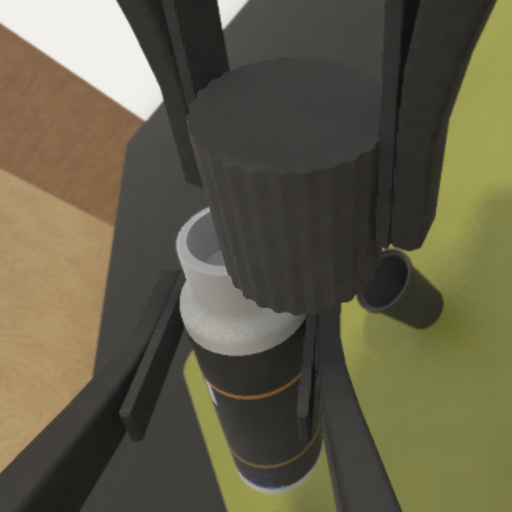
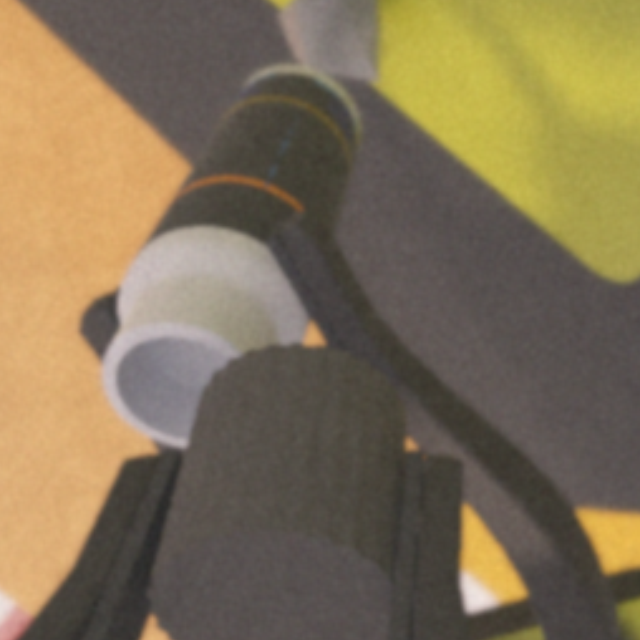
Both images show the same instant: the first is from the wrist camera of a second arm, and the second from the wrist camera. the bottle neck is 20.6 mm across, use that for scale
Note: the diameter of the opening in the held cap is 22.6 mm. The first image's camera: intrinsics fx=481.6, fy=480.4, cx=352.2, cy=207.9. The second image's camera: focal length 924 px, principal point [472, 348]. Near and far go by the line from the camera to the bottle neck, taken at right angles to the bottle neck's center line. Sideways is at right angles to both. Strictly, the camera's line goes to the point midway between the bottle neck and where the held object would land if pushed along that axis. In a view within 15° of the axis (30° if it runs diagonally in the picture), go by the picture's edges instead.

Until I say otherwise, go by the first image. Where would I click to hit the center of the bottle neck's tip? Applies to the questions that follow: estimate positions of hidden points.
[233, 233]

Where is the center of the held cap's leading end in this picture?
[304, 248]

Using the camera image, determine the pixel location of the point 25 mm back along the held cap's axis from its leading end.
[293, 125]

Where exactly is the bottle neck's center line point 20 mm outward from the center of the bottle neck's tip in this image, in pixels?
[213, 141]

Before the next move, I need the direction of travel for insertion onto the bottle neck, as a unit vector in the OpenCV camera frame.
[0.00, 0.77, 0.64]

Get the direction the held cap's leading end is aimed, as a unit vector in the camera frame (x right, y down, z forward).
[-0.02, 0.70, 0.71]

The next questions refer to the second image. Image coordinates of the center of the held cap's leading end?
[303, 421]

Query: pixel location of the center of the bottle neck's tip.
[181, 390]

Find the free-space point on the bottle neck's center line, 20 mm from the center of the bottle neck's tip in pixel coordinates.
[133, 500]

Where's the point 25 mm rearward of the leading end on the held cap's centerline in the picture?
[280, 587]

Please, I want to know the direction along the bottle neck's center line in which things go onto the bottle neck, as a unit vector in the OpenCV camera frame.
[0.01, -0.58, 0.82]

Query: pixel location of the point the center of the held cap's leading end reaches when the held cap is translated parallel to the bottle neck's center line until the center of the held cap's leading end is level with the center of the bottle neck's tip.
[308, 401]

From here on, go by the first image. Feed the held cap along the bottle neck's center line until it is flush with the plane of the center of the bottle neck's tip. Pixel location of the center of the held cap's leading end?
[305, 265]

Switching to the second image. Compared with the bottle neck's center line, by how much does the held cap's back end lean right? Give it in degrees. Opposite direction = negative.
5

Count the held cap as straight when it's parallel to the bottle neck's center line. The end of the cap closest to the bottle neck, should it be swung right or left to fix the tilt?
It should be swung right.

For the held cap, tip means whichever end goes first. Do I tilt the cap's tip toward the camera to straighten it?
No.

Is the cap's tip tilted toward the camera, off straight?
Yes.

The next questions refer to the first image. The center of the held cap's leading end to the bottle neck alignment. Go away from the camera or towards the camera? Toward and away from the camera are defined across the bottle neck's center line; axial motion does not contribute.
Away
